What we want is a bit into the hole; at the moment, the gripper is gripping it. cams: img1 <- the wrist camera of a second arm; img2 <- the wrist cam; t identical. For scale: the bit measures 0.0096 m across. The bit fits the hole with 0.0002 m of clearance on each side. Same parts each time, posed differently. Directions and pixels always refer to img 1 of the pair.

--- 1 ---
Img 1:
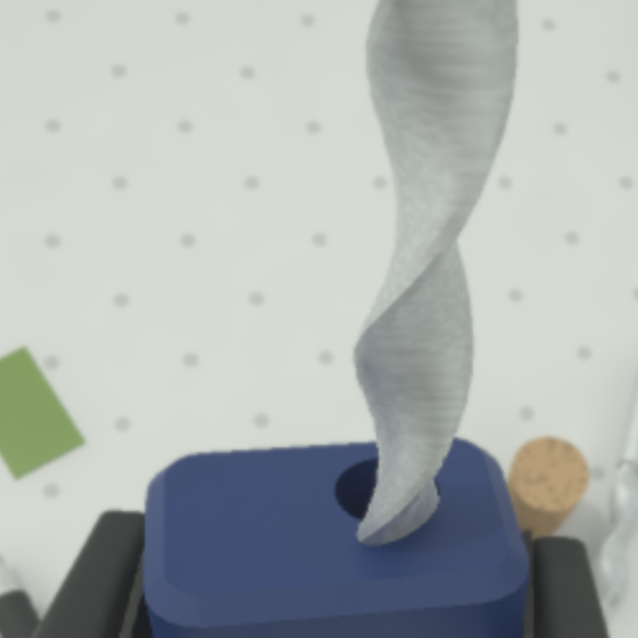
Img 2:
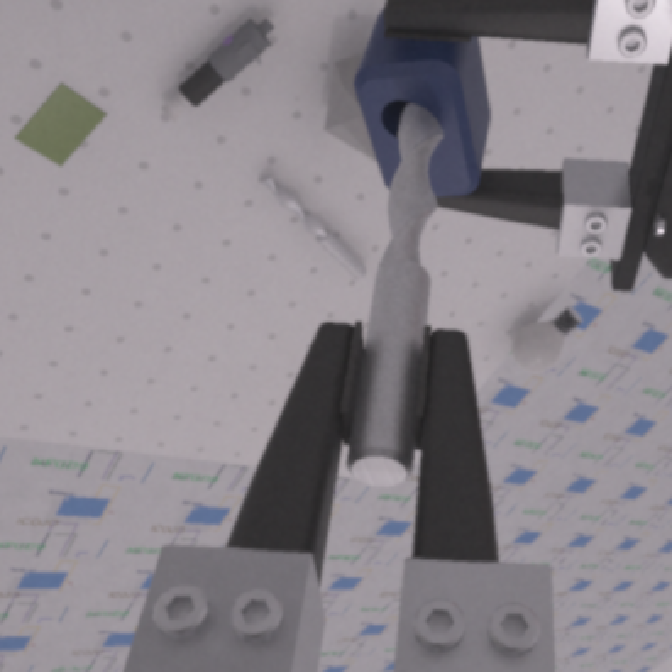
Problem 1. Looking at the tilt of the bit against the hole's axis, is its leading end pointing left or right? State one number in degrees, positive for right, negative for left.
-3.5
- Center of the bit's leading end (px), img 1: (398, 516)
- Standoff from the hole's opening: 1 mm

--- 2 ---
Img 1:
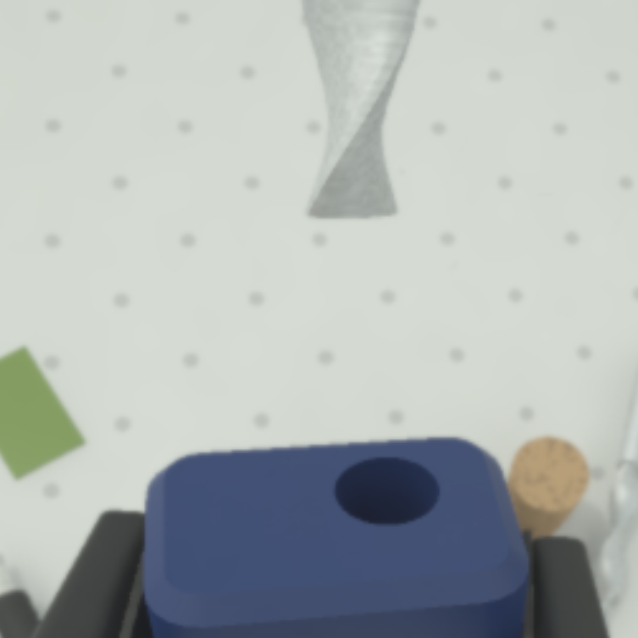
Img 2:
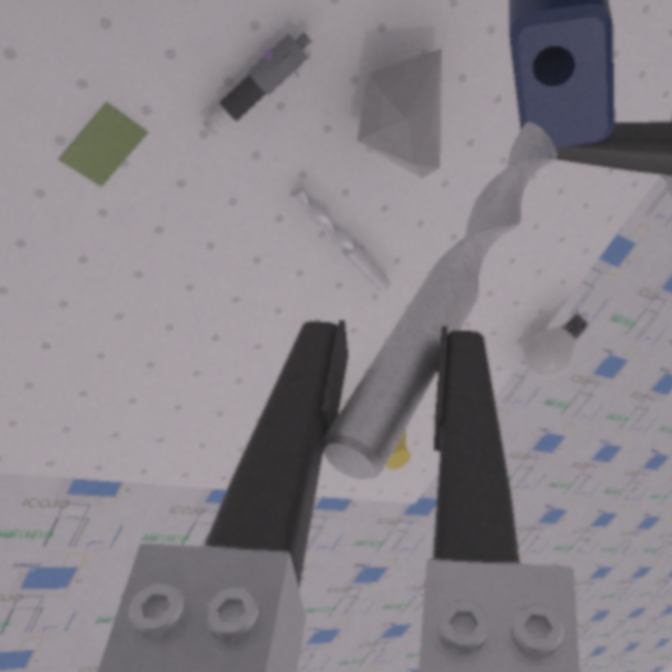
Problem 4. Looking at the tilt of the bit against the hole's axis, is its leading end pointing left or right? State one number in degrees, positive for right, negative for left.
-3.2
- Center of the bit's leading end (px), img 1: (352, 213)
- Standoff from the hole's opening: 26 mm

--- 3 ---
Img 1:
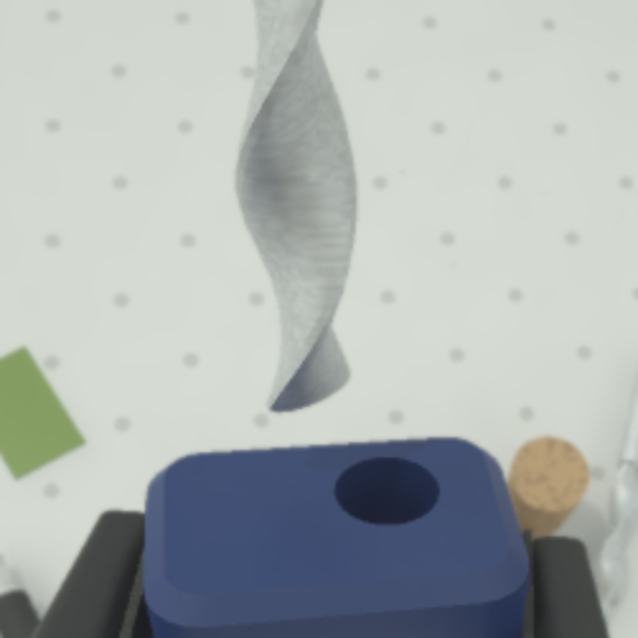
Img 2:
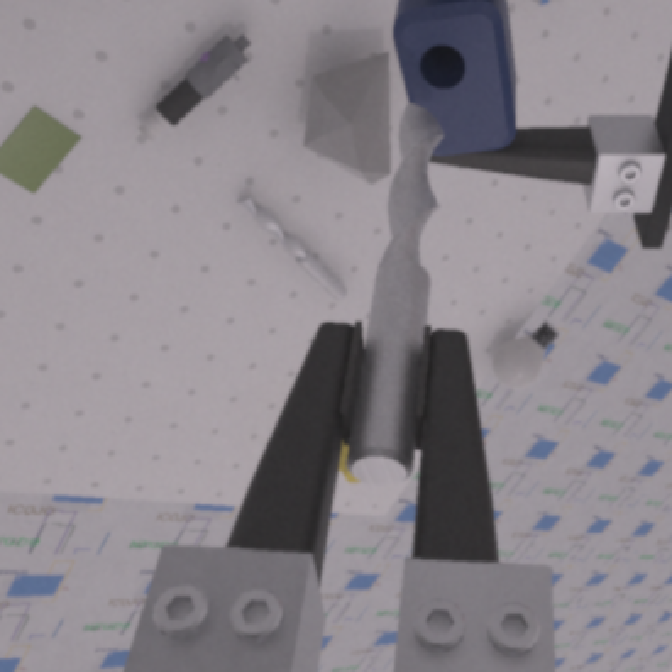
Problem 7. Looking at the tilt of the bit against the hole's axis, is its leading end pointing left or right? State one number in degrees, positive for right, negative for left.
0.0
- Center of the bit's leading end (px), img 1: (309, 388)
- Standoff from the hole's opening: 8 mm

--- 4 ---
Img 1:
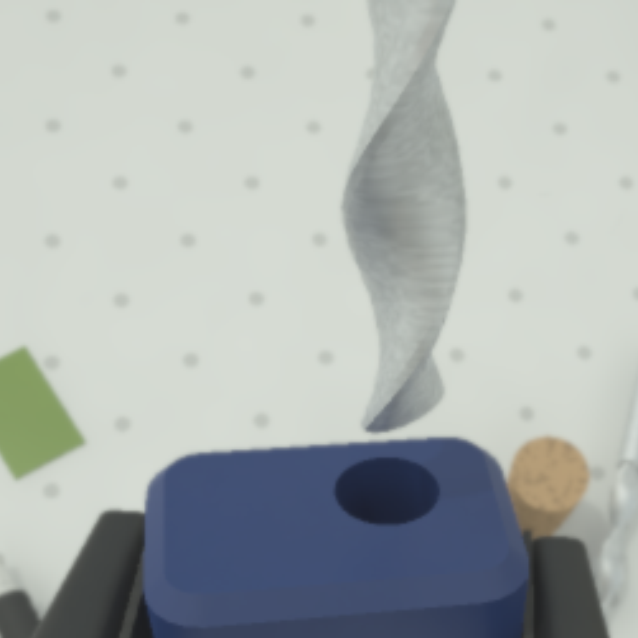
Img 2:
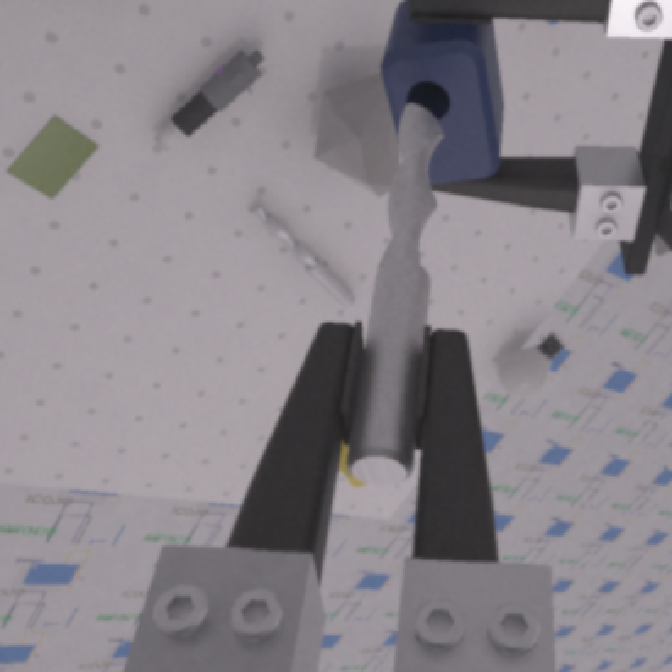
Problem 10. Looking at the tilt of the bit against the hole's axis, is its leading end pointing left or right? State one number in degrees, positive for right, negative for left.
0.3
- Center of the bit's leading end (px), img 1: (403, 406)
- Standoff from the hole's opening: 10 mm

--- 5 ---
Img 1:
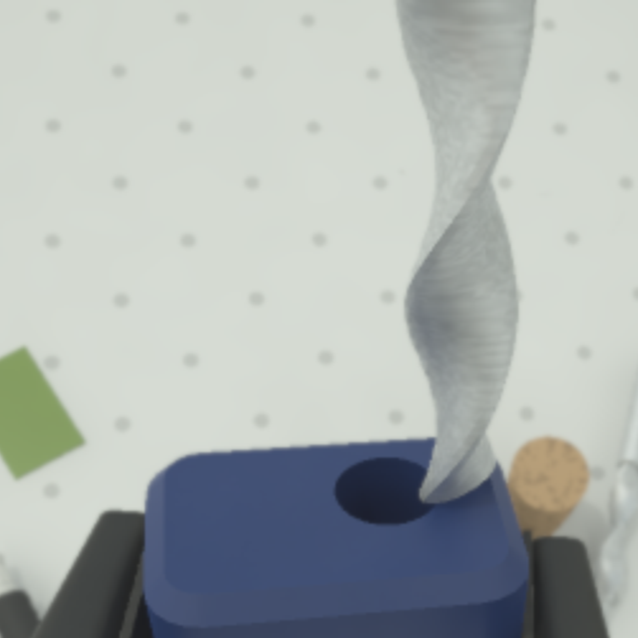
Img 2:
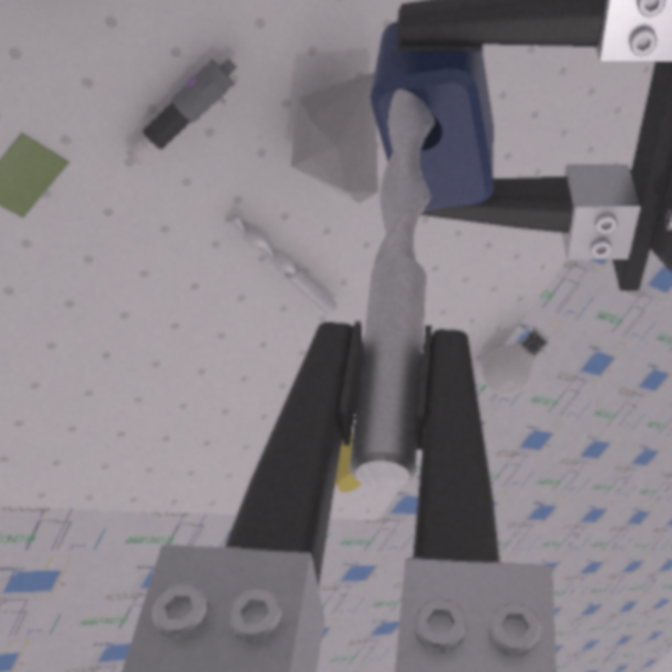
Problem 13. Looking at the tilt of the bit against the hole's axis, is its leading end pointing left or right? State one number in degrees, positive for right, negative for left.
1.7
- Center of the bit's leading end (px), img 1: (458, 477)
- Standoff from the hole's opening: 1 mm
